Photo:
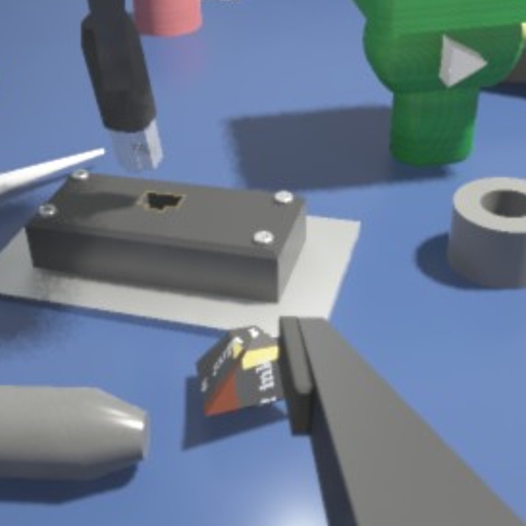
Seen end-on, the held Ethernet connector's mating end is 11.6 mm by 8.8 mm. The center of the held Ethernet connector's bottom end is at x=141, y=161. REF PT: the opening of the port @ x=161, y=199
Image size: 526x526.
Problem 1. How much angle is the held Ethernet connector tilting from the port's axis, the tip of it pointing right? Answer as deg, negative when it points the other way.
6
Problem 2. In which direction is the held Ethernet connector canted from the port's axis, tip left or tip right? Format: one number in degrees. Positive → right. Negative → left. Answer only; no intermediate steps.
6
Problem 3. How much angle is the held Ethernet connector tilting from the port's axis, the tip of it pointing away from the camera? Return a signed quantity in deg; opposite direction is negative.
9
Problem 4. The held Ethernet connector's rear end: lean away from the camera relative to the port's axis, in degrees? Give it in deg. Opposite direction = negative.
-9
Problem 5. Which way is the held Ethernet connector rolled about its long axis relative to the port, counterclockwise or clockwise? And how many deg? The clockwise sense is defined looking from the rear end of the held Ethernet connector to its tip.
3° clockwise
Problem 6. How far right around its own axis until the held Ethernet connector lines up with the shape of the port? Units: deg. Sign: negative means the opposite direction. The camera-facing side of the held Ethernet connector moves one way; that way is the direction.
3
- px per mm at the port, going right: 3.3
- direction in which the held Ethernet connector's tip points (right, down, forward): [0.15, 0.71, 0.69]
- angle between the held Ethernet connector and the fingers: 11°
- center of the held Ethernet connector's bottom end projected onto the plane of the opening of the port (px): x=145, y=198
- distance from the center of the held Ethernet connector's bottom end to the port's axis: 5.0 mm
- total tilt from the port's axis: 11°
